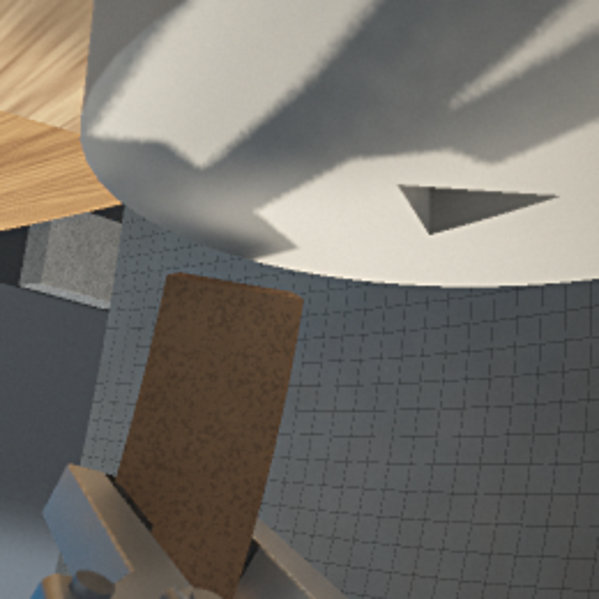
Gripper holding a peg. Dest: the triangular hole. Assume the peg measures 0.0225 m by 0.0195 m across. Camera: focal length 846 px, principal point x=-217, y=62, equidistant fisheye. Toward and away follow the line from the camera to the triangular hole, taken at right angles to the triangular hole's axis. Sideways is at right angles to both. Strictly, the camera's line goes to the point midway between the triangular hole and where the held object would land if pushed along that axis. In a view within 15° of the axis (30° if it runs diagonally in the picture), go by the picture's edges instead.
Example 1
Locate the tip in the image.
x=231, y=290
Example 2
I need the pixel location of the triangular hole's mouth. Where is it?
x=463, y=207
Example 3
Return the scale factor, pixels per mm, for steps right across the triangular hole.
7.3
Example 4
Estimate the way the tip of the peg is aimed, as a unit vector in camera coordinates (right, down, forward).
[0.33, -0.87, 0.37]
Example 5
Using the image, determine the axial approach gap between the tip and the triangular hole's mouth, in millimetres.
5 mm
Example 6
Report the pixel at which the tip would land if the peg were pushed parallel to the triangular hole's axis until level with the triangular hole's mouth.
x=234, y=259
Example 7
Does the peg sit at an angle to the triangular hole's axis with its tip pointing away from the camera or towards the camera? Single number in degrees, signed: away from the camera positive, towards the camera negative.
4
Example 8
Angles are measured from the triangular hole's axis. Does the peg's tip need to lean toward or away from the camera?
It needs to lean toward the camera.
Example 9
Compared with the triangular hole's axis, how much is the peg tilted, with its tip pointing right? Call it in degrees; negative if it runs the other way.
4
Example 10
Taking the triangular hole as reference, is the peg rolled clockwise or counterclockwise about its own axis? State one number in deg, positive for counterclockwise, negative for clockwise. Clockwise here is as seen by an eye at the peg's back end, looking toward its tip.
0
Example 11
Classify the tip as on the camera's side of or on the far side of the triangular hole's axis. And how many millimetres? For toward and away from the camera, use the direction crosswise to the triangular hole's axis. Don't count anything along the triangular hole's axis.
Far side, 30 mm
